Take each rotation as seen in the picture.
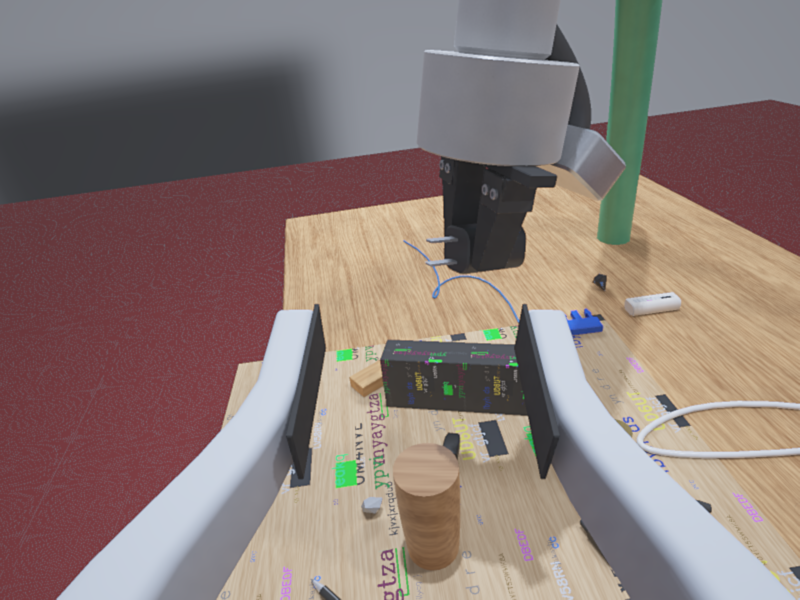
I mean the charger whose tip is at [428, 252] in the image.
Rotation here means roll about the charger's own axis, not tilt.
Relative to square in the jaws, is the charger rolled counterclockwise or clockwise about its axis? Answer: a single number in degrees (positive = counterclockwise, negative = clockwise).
10
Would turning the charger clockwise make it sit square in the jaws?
yes
